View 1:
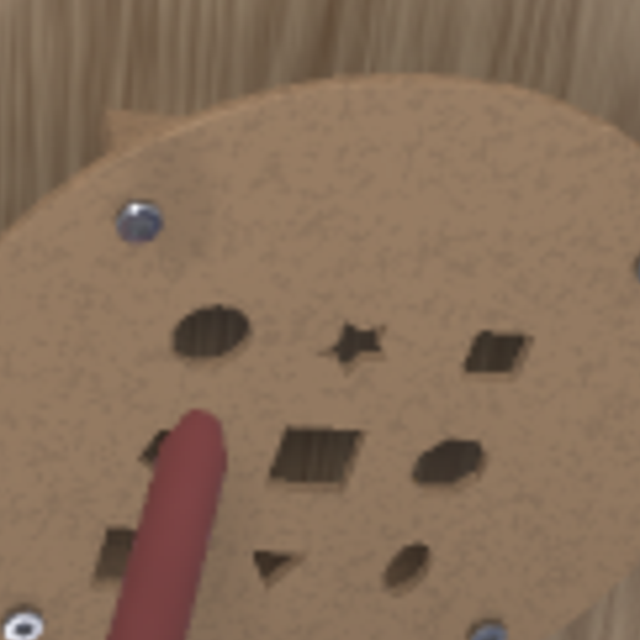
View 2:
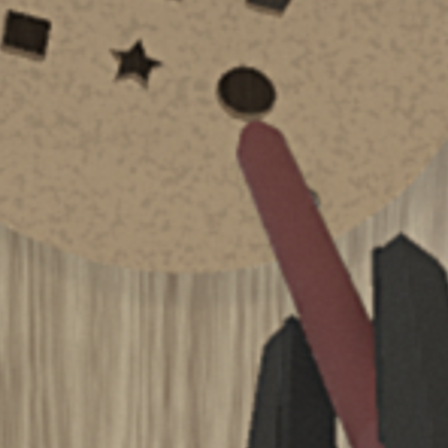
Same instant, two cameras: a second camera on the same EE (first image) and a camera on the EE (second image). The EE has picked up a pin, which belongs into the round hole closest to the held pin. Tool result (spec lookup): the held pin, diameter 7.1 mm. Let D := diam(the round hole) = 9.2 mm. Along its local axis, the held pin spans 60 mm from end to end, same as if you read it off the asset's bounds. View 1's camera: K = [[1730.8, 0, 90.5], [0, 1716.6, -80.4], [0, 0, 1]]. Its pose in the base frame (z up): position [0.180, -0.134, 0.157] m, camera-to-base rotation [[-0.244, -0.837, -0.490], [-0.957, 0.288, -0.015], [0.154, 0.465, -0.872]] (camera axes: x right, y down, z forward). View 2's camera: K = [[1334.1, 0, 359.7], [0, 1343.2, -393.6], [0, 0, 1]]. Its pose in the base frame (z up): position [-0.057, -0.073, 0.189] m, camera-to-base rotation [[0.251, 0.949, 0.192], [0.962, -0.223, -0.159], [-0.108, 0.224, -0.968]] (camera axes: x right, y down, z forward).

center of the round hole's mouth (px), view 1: (211, 338)
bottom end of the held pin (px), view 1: (201, 424)
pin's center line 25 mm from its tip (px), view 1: (148, 631)
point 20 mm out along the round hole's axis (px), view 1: (255, 473)
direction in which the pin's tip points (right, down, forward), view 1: [0.25, -0.53, 0.81]
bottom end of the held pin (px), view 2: (254, 134)
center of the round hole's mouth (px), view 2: (245, 94)
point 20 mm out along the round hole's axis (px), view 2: (217, 180)
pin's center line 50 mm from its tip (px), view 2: (359, 374)
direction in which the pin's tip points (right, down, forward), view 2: [-0.29, -0.13, 0.95]
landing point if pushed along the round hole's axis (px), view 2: (269, 87)
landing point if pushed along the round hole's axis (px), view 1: (180, 350)

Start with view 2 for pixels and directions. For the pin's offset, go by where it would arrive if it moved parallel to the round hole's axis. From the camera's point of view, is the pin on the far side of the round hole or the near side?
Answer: The near side

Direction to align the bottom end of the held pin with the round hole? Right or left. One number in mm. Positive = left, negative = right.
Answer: 3.0

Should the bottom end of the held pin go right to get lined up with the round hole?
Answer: no

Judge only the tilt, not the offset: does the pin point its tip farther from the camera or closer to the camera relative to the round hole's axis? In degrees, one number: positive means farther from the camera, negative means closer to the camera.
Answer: 12
